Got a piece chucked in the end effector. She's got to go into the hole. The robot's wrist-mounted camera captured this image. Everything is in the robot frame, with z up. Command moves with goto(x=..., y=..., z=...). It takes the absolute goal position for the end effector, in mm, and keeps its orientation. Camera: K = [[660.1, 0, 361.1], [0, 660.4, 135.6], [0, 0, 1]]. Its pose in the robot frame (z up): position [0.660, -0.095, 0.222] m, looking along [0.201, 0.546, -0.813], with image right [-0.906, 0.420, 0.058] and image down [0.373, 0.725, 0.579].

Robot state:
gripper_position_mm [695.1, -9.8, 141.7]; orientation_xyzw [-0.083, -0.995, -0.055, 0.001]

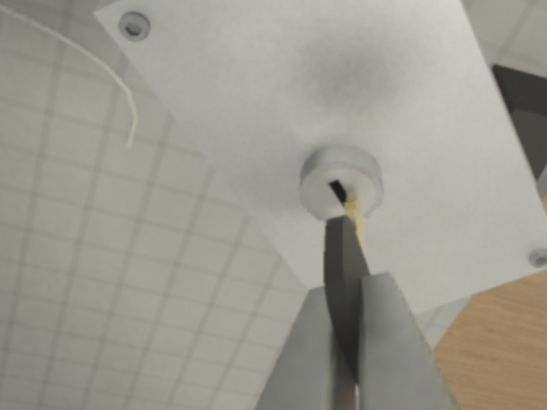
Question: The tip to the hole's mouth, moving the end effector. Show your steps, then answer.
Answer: Now at [695.1, -9.8, 141.7]
Move by [2.6, -0.1, -2.2]
x: 695.1 + 2.6 = 697.7
y: -9.8 - 0.1 = -9.9
z: 141.7 - 2.2 = 139.5
=> goto(x=697.7, y=-9.9, z=139.5)
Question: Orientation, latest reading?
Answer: [-0.083, -0.995, -0.055, 0.001]
